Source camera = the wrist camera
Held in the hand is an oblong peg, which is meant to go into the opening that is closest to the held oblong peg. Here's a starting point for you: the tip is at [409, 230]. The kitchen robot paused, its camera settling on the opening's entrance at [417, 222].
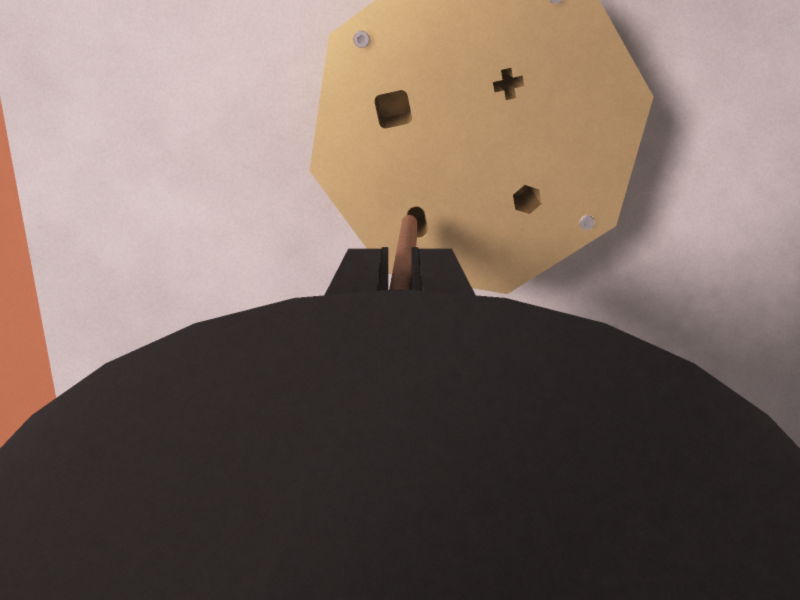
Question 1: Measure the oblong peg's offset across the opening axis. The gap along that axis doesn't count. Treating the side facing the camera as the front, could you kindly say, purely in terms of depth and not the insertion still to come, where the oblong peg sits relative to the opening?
In front of it
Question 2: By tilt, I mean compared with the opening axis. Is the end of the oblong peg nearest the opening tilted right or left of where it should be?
right
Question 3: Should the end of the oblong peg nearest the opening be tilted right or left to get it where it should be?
left
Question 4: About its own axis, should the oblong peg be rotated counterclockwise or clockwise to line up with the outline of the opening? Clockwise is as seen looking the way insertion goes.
counterclockwise
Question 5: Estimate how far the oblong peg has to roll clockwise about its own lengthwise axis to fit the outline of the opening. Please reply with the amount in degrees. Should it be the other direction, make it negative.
-12
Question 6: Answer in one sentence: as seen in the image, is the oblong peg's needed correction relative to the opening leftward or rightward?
Its needed correction is rightward.
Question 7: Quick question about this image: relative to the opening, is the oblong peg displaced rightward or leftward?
It's displaced leftward.
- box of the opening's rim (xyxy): [407, 207, 427, 237]
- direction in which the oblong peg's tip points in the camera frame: [0.04, -0.31, 0.95]
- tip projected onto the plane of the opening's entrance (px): [408, 214]
